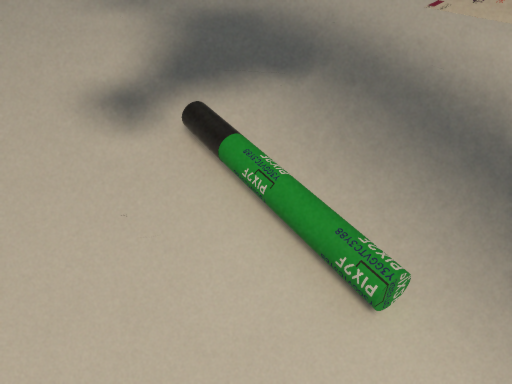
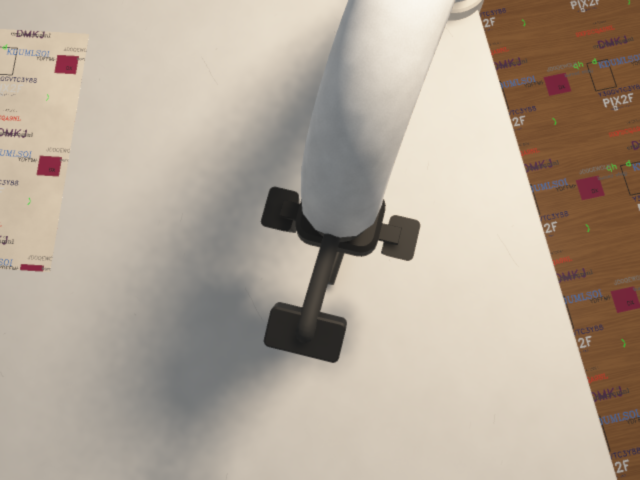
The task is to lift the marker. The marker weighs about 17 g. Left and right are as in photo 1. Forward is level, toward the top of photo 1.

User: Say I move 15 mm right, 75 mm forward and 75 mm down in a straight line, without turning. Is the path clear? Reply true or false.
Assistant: true
